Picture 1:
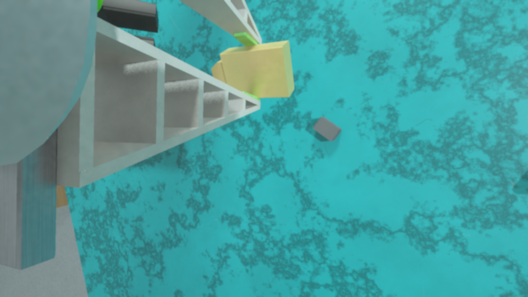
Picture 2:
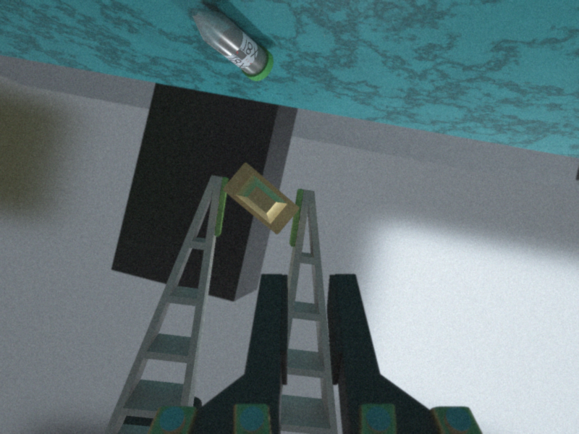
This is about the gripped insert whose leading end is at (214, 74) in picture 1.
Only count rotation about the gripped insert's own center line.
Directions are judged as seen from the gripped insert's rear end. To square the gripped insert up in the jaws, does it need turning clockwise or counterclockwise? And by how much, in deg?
32 deg clockwise
